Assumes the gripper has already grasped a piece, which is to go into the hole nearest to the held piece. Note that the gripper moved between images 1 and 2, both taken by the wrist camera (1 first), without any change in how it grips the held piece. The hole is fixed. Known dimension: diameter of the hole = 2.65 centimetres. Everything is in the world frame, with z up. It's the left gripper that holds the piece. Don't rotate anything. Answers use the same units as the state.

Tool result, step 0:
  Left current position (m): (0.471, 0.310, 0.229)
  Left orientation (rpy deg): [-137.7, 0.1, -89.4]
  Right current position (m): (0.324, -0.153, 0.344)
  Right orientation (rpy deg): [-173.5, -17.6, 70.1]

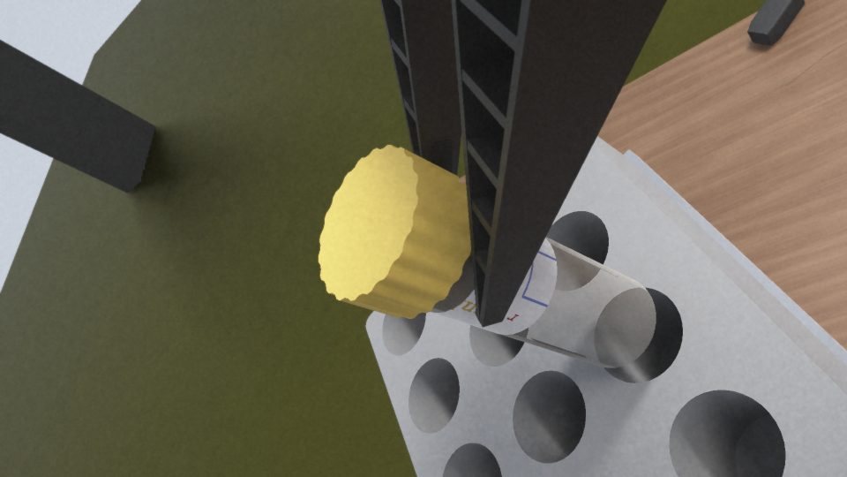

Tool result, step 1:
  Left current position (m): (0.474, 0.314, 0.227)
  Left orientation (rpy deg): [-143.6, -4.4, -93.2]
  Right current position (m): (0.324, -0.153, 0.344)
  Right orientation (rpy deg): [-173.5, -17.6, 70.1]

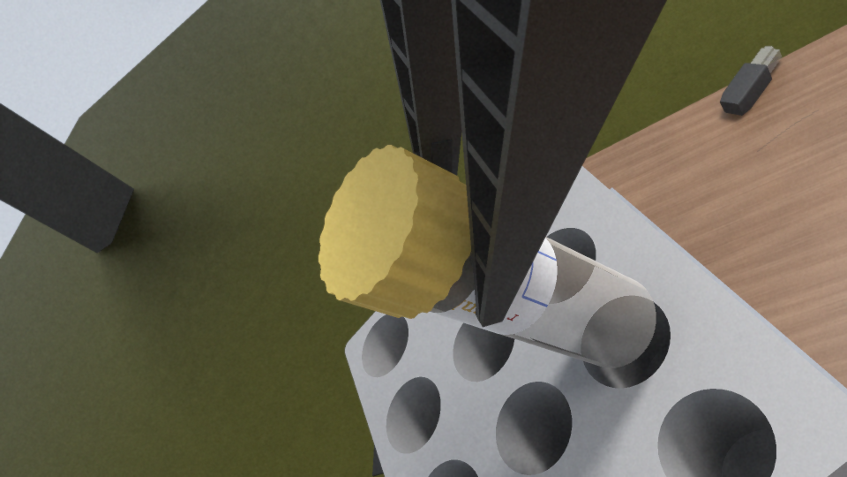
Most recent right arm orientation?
[-173.5, -17.6, 70.1]
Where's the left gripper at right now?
(0.474, 0.314, 0.227)
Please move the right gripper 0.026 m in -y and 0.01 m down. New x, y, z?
(0.324, -0.179, 0.334)
